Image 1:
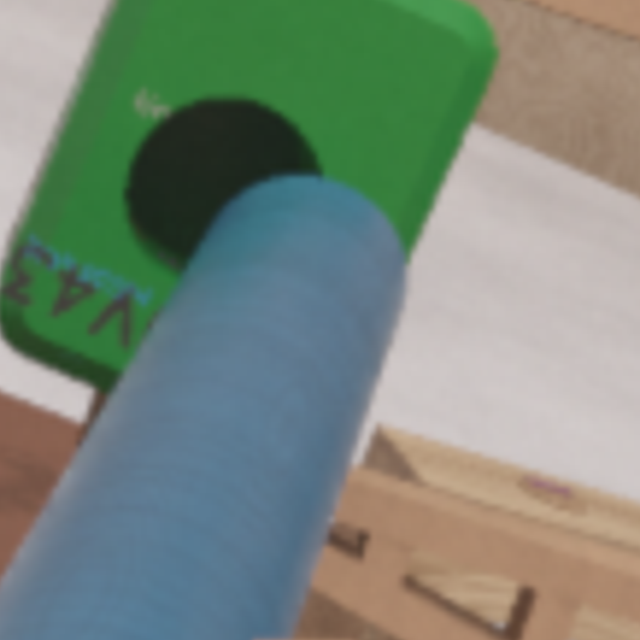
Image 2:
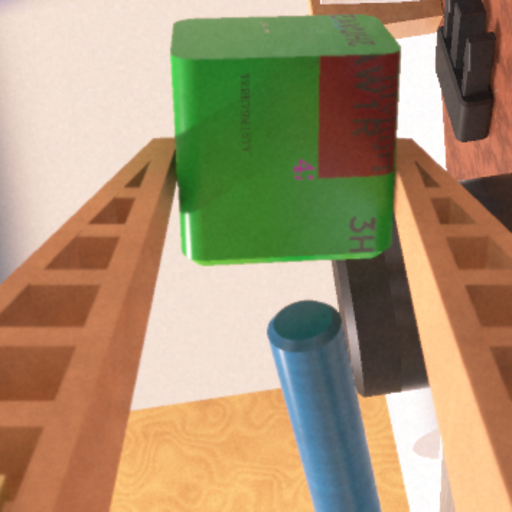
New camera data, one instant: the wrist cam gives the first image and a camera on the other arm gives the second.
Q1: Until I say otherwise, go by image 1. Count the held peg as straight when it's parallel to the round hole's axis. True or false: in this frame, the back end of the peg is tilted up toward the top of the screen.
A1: False
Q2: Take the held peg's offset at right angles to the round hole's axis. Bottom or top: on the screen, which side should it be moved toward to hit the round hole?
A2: top
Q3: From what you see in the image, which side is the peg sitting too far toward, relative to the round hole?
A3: The right
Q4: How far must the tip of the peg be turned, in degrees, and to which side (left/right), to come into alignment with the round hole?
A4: 10 degrees, left
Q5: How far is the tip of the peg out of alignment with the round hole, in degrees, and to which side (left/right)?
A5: 10 degrees, right
